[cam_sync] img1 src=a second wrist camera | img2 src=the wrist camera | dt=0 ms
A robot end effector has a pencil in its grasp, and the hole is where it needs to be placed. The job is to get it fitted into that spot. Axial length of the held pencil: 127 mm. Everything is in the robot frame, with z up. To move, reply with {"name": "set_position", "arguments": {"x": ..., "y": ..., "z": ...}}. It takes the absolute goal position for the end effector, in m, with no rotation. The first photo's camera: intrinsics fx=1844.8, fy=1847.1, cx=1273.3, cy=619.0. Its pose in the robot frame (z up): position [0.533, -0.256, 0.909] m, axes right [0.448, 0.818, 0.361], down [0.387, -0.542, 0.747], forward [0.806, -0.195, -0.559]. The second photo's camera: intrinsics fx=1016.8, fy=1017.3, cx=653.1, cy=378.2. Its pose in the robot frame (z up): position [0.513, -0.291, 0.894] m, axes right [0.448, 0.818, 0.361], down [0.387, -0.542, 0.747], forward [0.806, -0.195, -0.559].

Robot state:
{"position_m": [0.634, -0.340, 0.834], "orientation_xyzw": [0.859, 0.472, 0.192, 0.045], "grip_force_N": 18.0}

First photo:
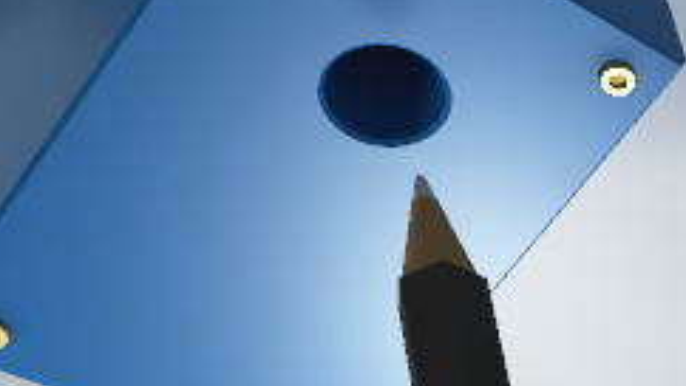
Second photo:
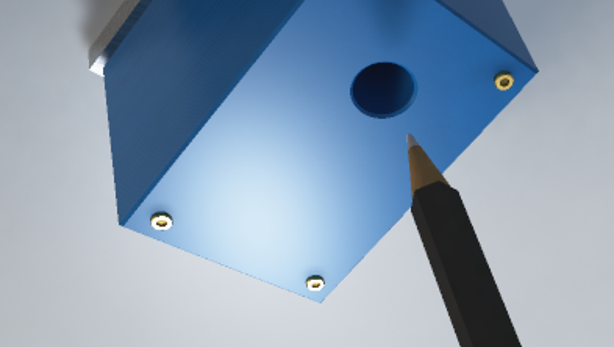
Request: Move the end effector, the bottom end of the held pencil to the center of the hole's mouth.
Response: {"name": "set_position", "arguments": {"x": 0.632, "y": -0.341, "z": 0.821}}
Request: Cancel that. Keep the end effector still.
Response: {"name": "set_position", "arguments": {"x": 0.634, "y": -0.340, "z": 0.834}}
